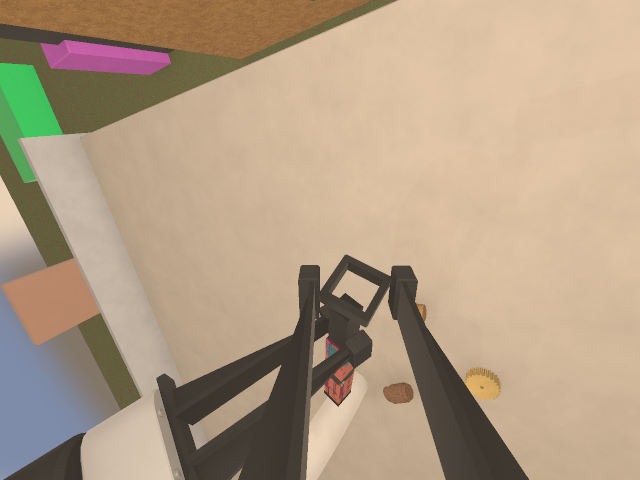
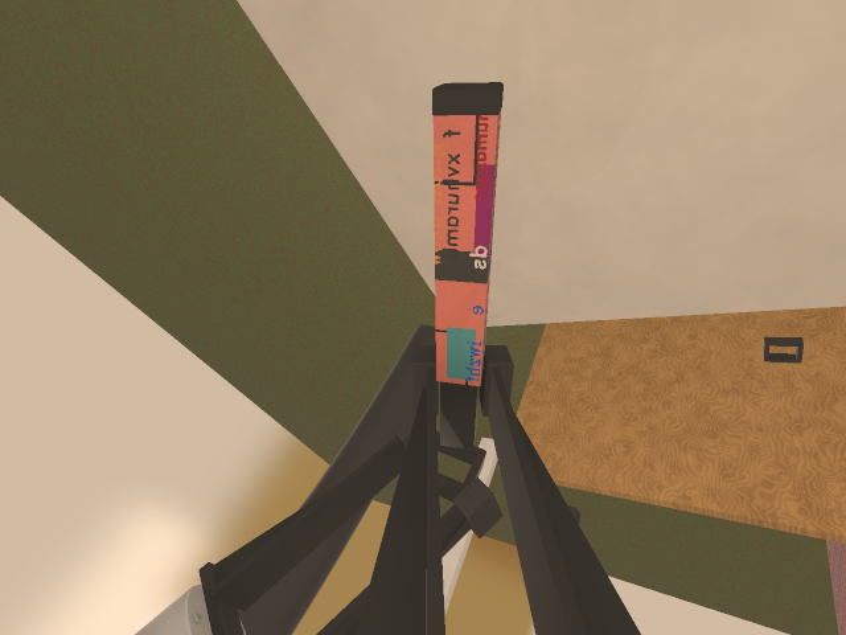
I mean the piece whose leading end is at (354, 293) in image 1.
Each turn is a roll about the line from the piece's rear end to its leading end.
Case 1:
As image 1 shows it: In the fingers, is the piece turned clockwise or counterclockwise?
clockwise
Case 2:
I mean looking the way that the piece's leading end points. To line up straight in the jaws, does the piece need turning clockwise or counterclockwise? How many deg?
31.0° counterclockwise
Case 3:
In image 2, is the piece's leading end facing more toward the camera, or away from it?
toward
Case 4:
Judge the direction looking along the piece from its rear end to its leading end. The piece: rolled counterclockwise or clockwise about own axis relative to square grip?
clockwise
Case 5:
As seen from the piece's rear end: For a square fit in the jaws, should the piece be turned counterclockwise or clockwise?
counterclockwise
